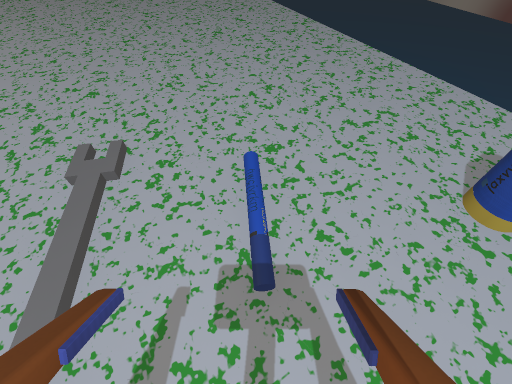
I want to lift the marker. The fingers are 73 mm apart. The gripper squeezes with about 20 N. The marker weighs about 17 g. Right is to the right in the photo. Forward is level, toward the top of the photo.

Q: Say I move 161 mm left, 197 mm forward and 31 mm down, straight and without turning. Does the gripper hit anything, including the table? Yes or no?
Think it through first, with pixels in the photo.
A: Path of the gripper's tip: (229, 293) to (78, 89)
Height above the table: 103 mm to 73 mm
Nothing is in the way.
Answer: No
